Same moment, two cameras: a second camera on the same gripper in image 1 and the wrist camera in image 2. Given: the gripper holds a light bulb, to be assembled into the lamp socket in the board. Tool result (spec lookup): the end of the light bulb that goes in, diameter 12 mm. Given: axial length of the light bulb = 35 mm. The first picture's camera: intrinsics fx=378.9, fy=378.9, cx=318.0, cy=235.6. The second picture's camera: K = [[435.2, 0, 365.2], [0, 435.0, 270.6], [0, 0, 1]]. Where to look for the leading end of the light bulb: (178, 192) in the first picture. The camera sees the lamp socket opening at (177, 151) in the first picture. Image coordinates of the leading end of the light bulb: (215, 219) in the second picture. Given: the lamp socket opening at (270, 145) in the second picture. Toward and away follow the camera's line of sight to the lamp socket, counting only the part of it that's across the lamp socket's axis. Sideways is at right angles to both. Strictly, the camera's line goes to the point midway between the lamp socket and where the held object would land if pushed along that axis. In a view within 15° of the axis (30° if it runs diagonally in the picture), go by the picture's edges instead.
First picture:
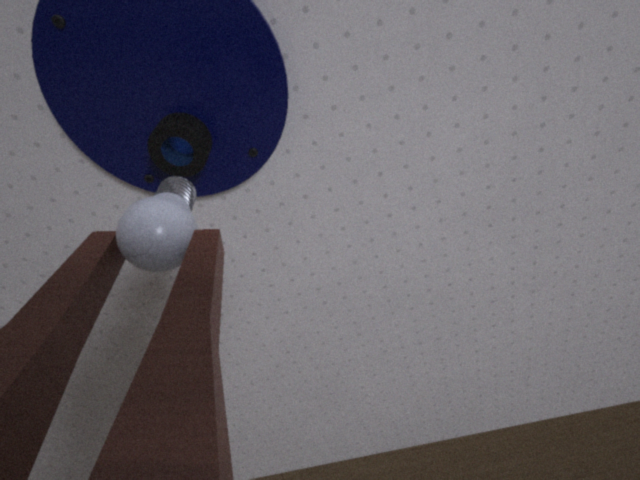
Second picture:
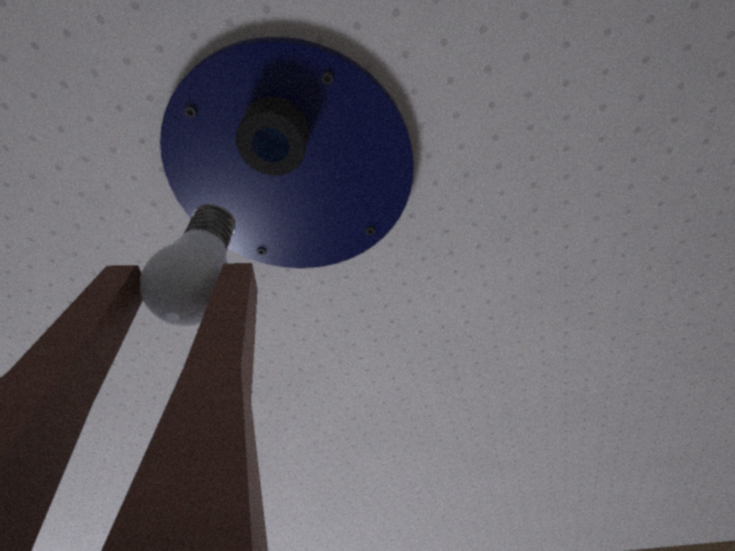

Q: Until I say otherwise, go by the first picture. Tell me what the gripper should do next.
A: Tilt the light bulb's back end 4° away from the camera, pivoting on its leading end. Move the light bulb 6.3 mm left and 8.4 mm away from the camera. Then guide it straight in.
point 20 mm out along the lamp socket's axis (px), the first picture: (164, 174)
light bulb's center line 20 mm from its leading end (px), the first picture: (163, 224)
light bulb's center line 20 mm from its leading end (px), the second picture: (193, 269)
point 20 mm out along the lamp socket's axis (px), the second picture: (260, 174)
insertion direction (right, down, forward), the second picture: [-0.01, -0.67, 0.74]
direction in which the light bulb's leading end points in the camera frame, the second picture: [0.03, -0.71, 0.70]
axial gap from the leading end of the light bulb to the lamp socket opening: 39.1 mm
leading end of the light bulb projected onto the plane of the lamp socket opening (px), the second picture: (243, 154)
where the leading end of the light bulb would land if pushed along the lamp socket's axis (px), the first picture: (200, 143)
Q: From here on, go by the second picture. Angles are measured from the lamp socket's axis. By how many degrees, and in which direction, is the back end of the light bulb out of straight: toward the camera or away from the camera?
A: 4°, away from the camera
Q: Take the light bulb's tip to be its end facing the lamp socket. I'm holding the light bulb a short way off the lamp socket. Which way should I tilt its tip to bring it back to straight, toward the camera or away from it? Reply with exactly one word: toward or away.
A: away
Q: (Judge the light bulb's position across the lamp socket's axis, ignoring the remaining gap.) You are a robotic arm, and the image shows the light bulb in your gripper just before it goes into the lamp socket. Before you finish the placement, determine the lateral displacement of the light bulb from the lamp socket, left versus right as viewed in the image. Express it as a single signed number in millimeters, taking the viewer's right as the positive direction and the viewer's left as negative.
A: -7.3 mm
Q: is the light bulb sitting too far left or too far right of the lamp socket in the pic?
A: too far left
